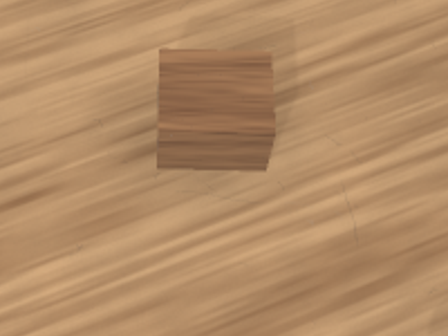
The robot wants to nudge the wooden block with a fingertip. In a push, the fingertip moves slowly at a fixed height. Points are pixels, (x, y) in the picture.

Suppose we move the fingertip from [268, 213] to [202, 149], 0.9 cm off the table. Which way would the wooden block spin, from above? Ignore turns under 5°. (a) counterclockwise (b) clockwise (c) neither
b
